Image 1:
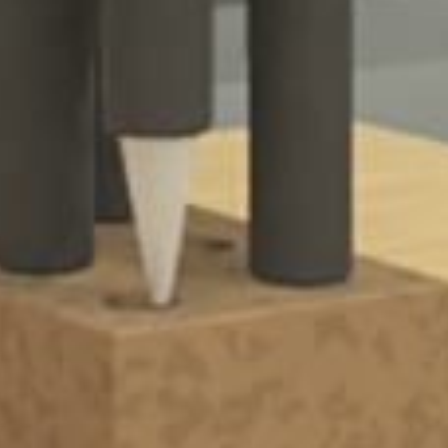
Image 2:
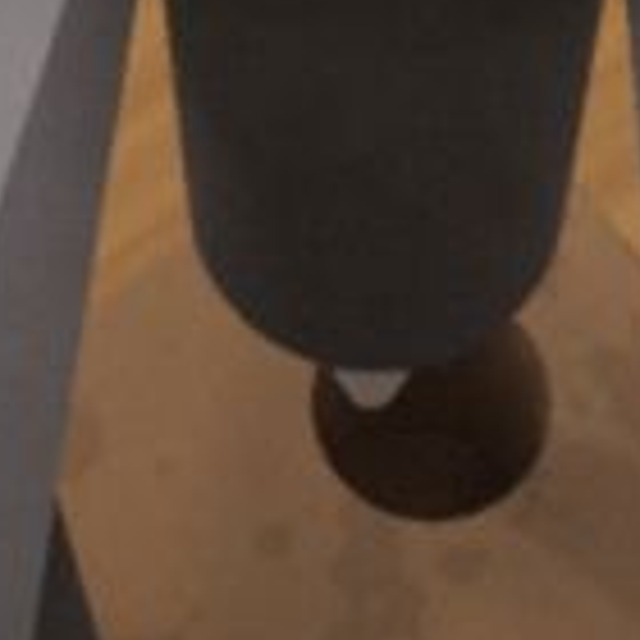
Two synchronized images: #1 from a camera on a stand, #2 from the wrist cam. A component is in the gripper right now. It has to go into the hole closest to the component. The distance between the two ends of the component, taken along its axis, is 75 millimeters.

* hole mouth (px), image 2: (431, 400)
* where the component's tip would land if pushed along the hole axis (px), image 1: (160, 303)
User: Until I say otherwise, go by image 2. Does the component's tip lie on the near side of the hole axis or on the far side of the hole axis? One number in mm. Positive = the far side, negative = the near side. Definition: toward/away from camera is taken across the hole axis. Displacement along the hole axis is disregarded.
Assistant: 0.5
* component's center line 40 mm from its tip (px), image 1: (158, 13)
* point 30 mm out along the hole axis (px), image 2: (453, 155)
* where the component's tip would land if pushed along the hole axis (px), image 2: (370, 385)
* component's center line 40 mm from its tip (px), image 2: (381, 26)
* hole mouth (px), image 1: (140, 301)
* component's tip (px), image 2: (370, 384)
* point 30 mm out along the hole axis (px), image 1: (138, 86)
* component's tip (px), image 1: (160, 302)
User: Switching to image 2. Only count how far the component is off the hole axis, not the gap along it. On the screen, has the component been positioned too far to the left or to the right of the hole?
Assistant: It has been positioned too far to the left.
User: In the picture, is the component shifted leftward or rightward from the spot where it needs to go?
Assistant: It's shifted leftward.
